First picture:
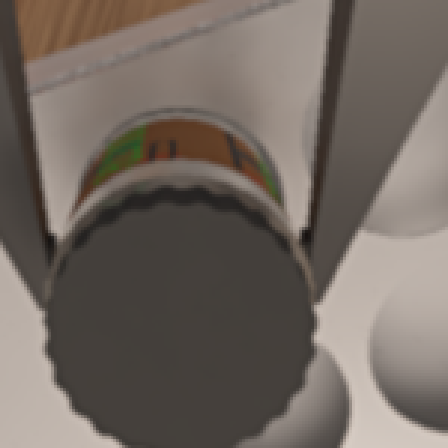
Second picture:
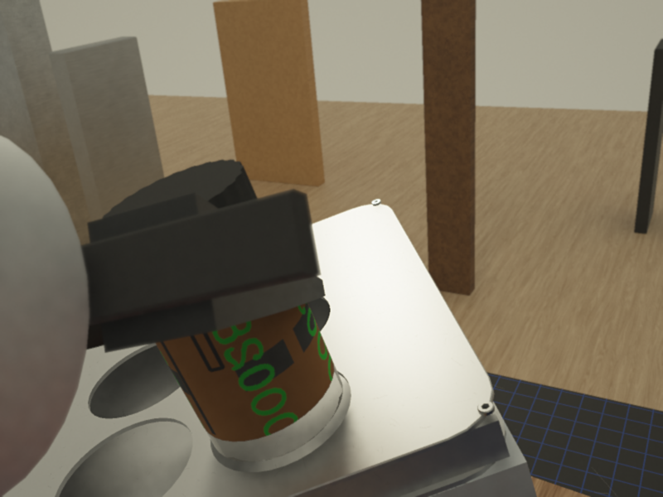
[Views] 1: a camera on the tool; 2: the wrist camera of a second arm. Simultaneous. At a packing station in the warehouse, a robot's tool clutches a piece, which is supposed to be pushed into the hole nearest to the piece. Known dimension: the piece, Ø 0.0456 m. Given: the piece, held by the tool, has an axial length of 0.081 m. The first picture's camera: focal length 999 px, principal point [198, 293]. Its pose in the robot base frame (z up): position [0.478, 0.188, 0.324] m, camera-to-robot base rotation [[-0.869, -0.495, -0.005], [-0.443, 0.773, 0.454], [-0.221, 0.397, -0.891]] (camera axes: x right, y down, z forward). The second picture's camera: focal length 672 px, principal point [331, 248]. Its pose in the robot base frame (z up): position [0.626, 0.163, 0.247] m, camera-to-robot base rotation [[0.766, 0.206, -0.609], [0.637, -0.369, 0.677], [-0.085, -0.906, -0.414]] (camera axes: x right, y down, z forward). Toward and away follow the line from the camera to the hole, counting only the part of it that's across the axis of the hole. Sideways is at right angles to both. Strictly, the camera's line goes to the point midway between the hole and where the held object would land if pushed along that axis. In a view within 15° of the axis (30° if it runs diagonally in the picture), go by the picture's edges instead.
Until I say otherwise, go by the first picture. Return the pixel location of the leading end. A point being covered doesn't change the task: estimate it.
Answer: [177, 209]

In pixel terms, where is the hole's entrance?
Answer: [180, 212]

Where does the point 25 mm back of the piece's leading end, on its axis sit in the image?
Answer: [178, 238]

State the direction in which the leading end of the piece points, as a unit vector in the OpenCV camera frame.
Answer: [-0.03, -0.33, 0.94]

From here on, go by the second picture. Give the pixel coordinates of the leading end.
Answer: [279, 412]

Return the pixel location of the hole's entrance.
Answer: [280, 413]

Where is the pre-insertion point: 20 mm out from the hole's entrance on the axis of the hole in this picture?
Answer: [257, 366]

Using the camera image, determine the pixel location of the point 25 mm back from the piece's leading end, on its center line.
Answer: [249, 352]

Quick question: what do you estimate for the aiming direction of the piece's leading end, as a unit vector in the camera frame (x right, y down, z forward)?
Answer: [0.34, 0.84, 0.42]

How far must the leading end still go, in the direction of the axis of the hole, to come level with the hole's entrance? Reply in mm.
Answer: 2 mm

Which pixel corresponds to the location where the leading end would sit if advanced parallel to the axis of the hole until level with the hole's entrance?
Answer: [280, 416]

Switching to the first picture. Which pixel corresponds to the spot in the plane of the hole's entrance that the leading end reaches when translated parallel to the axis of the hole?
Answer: [178, 207]

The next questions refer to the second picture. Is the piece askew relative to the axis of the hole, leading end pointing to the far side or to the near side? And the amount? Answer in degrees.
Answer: 0 deg

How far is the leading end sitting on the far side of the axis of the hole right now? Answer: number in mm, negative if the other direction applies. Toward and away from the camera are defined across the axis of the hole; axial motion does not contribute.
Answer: -1

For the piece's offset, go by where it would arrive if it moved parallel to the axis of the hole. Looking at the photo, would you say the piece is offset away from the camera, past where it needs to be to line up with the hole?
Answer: No
